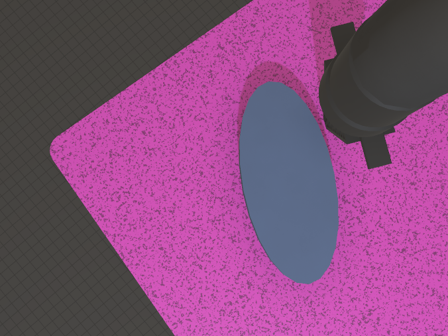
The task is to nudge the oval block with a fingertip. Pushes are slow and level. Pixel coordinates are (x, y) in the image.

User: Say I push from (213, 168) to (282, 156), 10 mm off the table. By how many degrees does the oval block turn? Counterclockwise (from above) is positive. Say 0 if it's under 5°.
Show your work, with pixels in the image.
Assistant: In the image, it goes mostly right.
The center of mass is at (287, 182).
The push's line passes above the center of mass.
Pushing right, above the center of mass, turns it clockwise.
Answer: -23
